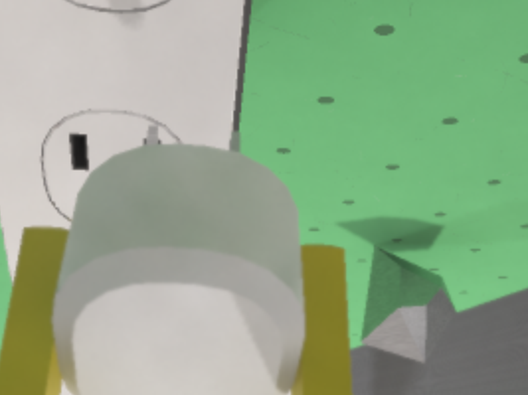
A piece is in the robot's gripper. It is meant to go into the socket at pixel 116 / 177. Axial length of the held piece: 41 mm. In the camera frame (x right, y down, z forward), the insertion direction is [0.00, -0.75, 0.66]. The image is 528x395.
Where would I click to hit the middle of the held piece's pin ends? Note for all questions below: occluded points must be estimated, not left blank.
[192, 169]
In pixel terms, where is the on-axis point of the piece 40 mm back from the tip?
[177, 362]
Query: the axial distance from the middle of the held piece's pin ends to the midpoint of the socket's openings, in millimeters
9.6 mm
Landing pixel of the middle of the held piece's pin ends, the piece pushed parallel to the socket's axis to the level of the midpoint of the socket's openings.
[194, 133]
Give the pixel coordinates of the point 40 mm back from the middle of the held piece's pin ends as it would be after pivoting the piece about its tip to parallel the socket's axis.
[179, 363]
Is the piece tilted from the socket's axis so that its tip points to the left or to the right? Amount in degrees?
0°
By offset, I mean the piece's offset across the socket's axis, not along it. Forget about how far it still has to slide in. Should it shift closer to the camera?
No
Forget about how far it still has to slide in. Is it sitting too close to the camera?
Yes
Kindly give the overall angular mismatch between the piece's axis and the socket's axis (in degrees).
0°
